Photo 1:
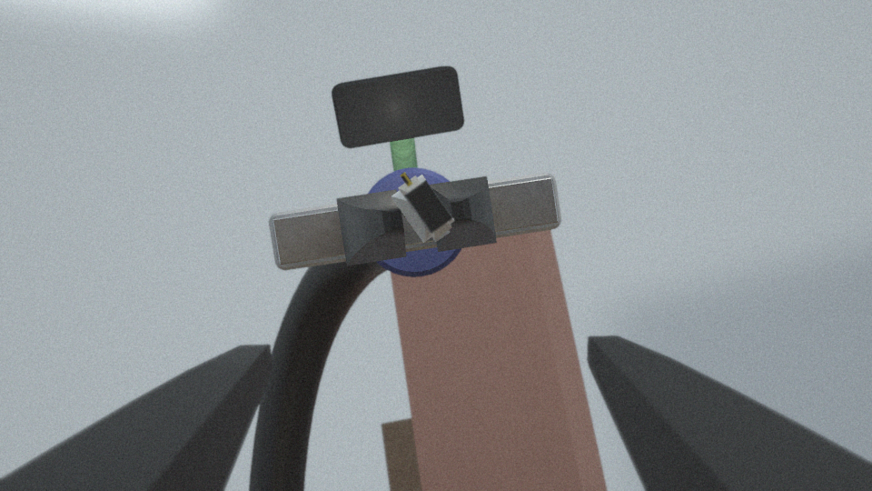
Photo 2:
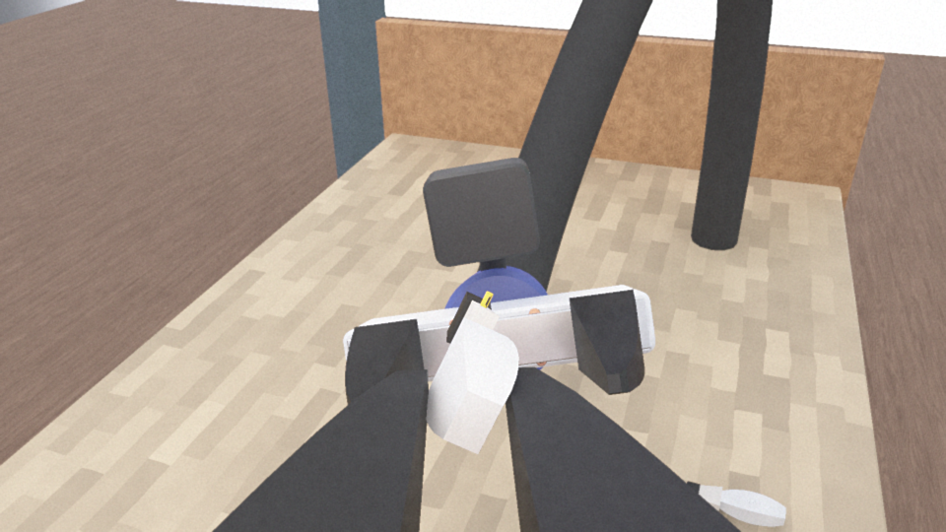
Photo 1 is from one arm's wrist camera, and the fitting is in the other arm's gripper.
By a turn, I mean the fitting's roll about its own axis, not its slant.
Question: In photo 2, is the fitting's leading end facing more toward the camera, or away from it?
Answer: away

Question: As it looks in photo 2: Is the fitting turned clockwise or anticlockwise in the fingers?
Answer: clockwise

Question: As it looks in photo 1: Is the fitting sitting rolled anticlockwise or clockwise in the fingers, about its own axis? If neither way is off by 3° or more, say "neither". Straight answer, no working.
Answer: anticlockwise

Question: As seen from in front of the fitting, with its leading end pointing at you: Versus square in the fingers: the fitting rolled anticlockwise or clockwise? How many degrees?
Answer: anticlockwise, 27°

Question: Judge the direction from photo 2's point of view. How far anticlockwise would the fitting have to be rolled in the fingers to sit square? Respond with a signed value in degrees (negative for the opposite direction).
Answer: 27
